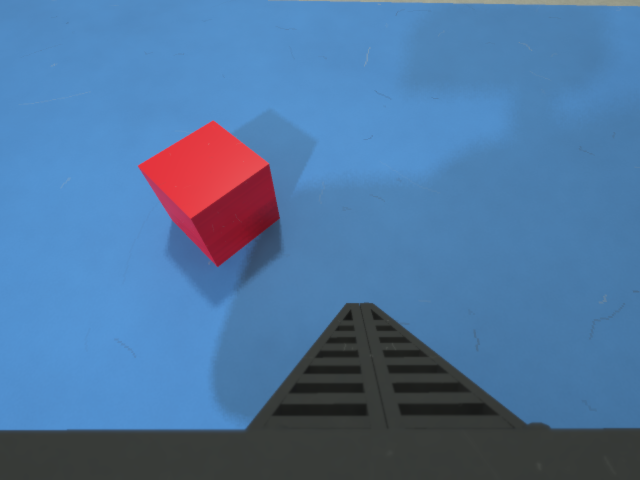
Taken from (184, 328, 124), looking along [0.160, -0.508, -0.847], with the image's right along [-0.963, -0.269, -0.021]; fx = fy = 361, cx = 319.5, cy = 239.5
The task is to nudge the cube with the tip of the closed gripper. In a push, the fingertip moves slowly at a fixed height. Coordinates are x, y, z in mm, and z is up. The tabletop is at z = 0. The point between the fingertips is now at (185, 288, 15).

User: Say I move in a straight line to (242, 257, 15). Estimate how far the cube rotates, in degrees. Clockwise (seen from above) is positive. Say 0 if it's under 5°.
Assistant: 0
